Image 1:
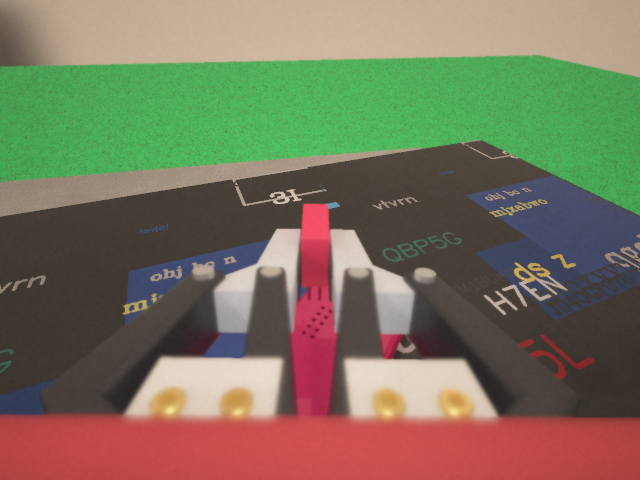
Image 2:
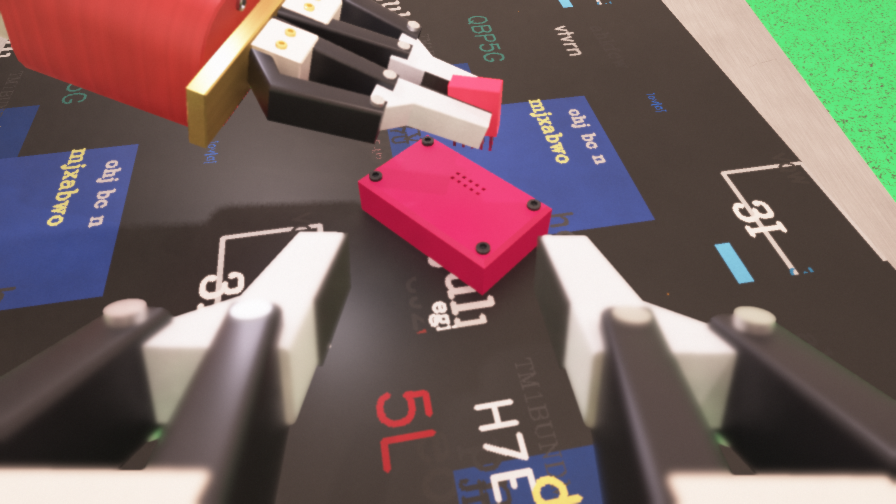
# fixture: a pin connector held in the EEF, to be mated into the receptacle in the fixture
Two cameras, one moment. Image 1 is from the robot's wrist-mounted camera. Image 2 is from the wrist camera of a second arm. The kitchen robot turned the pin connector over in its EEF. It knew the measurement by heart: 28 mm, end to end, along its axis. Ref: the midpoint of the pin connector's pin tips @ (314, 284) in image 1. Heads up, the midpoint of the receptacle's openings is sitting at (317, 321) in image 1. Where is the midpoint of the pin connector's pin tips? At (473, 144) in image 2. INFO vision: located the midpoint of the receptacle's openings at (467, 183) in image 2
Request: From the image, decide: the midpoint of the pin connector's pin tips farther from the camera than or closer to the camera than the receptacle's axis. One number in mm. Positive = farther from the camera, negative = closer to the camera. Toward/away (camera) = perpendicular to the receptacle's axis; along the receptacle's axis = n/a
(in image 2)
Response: +1.2

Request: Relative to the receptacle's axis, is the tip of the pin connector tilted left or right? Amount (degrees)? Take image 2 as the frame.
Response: 0 degrees

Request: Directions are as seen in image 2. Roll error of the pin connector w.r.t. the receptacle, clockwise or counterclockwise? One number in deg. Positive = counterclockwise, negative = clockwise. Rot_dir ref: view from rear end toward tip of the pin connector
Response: +31
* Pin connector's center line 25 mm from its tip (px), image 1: (315, 227)
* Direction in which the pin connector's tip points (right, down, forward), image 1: [-0.02, 0.79, 0.62]
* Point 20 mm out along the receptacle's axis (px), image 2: (469, 144)
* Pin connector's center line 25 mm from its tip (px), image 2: (475, 89)
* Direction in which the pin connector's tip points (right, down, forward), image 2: [-0.01, 0.65, 0.76]
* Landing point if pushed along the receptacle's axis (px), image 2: (471, 181)
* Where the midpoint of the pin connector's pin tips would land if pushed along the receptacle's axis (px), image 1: (314, 318)

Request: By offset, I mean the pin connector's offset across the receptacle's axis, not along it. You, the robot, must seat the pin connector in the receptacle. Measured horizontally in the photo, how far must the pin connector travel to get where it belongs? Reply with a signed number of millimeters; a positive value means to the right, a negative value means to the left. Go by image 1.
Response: +1.4 mm
